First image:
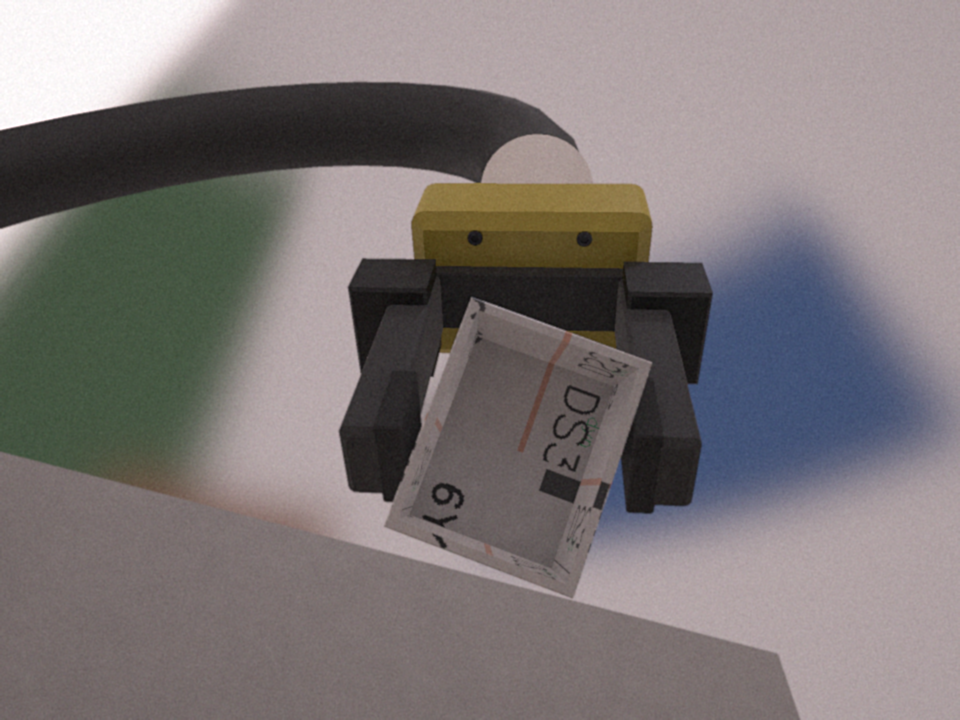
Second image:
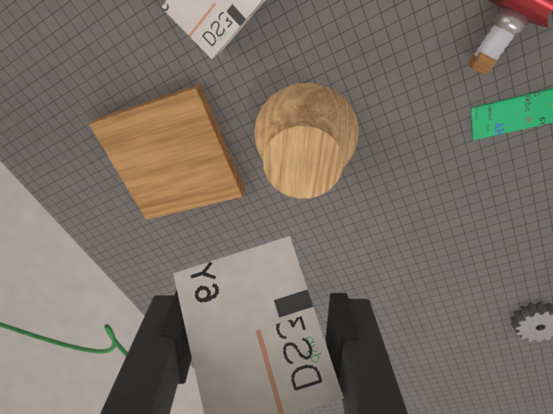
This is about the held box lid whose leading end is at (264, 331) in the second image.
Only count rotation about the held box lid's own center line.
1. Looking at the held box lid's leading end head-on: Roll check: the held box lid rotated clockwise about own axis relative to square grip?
Yes

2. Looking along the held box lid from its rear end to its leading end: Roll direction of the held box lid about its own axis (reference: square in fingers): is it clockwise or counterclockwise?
Counterclockwise

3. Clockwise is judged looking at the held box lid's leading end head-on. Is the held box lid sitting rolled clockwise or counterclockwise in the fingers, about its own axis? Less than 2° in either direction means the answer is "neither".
Clockwise
